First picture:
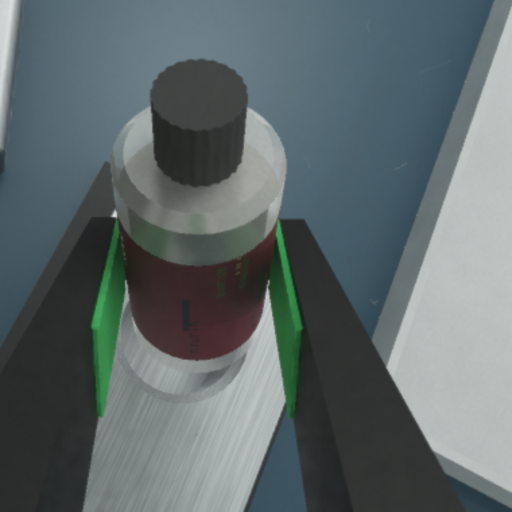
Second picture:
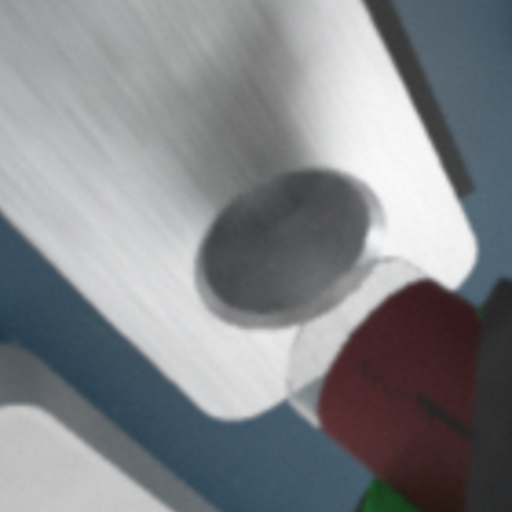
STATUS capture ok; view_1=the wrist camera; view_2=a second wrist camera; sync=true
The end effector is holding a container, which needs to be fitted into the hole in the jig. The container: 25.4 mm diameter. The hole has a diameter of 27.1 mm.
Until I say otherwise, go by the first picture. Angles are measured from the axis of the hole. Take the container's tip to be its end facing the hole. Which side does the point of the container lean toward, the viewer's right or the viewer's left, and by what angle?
The viewer's right, 13°
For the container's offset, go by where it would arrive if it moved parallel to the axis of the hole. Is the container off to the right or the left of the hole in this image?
The left
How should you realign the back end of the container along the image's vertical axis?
Tilt it down
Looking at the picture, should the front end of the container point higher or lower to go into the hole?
higher
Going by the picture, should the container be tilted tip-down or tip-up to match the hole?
tip-up
